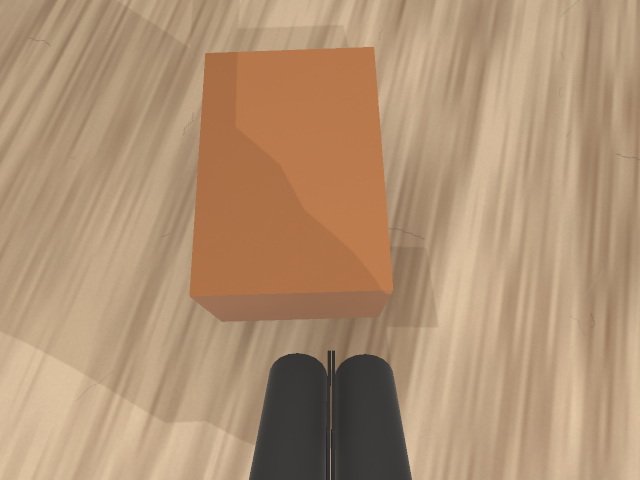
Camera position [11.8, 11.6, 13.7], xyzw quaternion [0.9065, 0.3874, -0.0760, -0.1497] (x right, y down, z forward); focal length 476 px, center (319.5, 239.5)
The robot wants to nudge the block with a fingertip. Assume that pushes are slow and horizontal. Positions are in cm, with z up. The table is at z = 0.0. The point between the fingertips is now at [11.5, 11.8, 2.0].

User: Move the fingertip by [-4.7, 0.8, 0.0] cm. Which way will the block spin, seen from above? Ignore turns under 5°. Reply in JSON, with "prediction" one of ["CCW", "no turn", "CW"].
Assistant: {"prediction": "CW"}
